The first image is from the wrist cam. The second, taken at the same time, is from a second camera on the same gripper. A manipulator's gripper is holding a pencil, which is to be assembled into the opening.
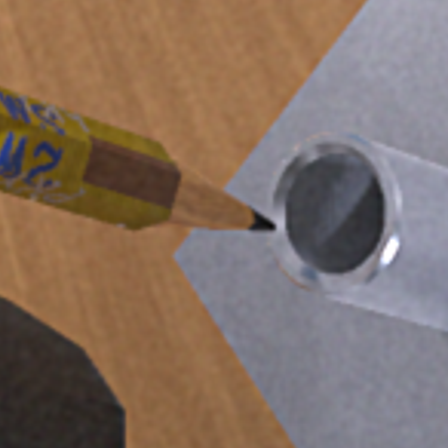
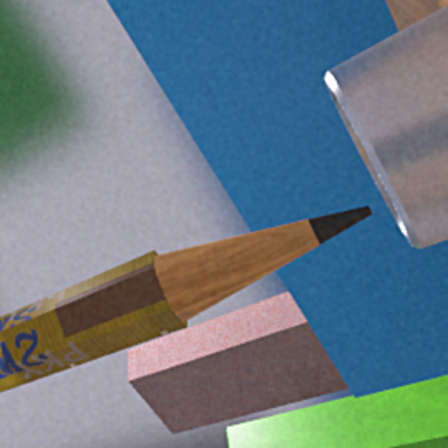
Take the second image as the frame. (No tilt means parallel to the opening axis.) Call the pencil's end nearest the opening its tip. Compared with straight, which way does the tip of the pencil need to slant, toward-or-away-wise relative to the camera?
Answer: Toward the camera
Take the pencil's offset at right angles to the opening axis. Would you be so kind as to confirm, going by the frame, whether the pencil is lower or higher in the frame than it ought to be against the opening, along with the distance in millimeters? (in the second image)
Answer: Lower, 4 mm
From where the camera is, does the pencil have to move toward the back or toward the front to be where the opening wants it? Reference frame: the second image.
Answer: front
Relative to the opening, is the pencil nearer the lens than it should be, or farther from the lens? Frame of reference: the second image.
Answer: Farther
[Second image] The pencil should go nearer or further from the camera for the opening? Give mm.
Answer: Nearer, 4 mm.
